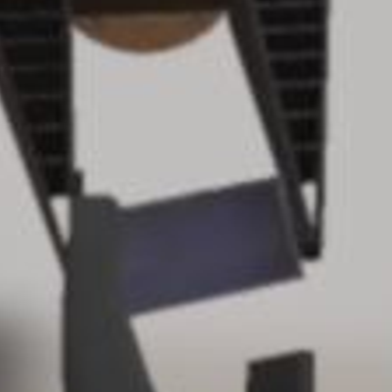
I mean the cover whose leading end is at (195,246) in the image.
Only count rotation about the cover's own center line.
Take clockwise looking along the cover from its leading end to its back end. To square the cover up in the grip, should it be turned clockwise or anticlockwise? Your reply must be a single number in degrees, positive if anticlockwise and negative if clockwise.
-8.8

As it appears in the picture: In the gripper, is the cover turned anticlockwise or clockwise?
anticlockwise
